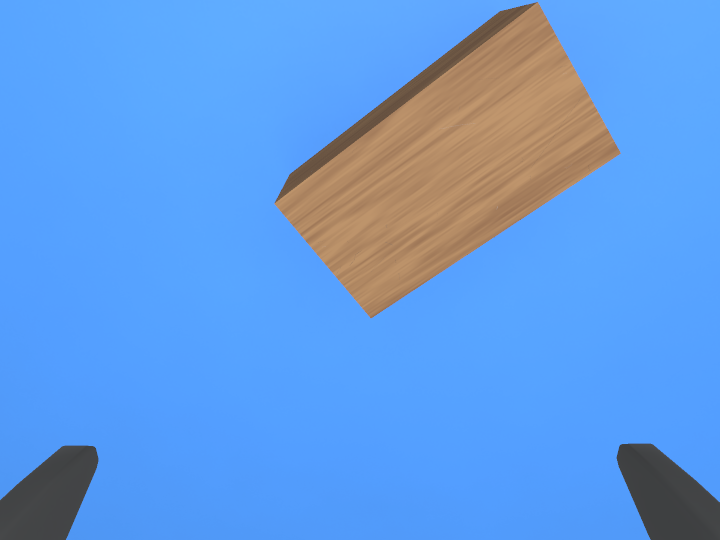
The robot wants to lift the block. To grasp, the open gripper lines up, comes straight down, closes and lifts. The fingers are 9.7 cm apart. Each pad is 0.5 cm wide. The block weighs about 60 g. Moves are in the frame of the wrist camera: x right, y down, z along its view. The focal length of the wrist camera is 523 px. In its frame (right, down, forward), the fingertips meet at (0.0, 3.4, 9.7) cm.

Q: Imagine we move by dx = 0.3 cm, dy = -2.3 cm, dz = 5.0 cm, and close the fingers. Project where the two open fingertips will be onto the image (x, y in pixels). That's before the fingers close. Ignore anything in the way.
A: (198, 308) and (542, 307)

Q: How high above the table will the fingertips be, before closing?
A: 2.8 cm

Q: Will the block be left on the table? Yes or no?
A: Yes

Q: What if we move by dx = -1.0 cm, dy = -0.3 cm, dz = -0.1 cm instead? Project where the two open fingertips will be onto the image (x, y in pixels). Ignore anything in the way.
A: (43, 439) and (567, 438)

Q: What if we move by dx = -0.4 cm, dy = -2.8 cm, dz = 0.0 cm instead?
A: (74, 300) and (594, 299)

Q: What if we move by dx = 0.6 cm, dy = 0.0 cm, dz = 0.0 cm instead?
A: (128, 453) and (648, 451)

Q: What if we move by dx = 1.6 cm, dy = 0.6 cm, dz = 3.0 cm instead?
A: (223, 435) and (622, 434)

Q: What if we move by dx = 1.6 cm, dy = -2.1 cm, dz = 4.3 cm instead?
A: (237, 320) and (598, 319)
